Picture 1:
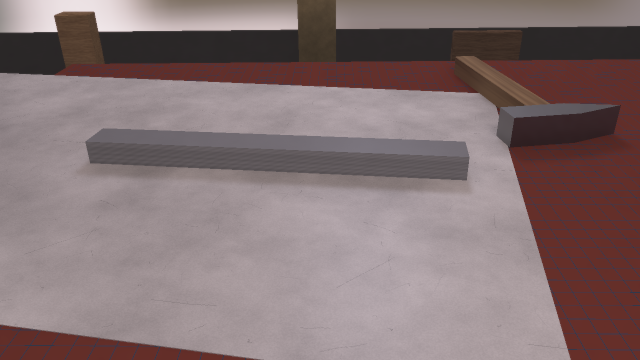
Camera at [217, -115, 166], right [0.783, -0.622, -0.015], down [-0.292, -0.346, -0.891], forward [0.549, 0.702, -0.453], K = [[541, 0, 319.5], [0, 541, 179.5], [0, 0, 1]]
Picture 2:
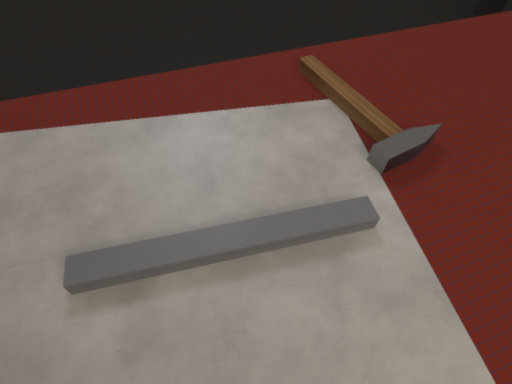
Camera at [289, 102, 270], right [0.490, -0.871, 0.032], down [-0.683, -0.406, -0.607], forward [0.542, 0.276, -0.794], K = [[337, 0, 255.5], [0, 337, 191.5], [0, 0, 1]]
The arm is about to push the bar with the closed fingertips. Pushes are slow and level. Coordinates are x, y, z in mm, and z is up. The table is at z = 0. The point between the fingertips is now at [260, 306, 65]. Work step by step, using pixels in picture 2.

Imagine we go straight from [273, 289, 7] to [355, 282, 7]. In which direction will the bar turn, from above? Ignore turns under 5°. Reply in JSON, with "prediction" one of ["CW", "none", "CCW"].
Center of mass: [231, 240]
Path: [16, 319] to [104, 239]
Looking along the push, its line passes 91 mm left of the center of mass.
Pushing on the left turns it clockwise.
Answer: {"prediction": "CW"}
